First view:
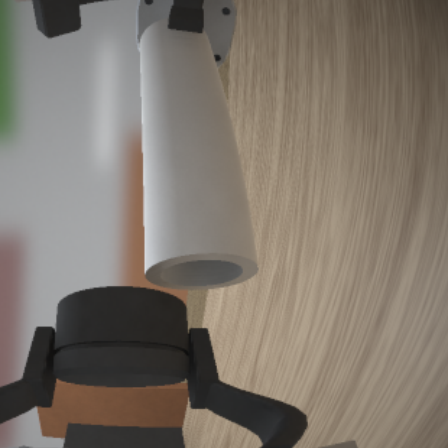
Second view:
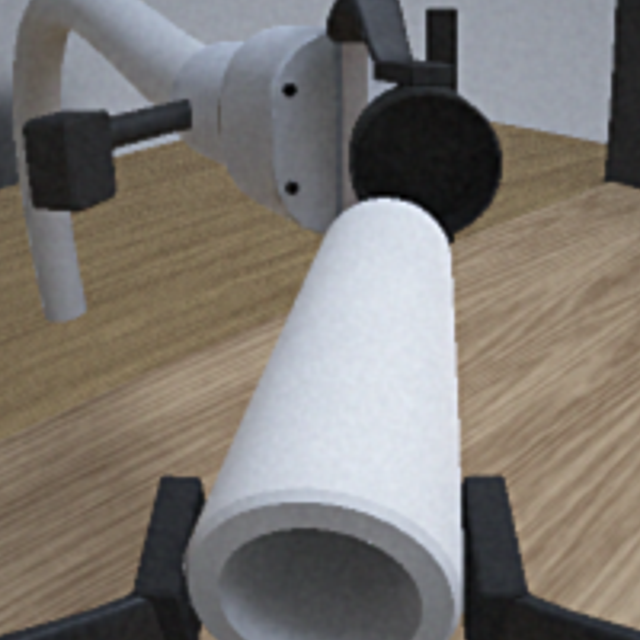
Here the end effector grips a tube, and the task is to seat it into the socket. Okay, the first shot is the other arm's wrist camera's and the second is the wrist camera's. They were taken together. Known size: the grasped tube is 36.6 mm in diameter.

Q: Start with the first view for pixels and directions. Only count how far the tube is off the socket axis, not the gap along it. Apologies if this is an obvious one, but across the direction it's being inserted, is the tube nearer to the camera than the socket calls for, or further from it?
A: nearer
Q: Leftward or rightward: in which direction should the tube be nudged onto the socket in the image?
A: Leftward
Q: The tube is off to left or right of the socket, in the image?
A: Right
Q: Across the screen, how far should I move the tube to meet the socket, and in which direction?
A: 27 mm to the left
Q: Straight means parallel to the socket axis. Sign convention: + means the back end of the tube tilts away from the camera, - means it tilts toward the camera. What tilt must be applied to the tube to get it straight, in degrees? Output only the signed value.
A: +6
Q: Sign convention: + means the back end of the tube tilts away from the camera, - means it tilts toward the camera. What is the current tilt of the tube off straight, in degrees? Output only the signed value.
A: -6
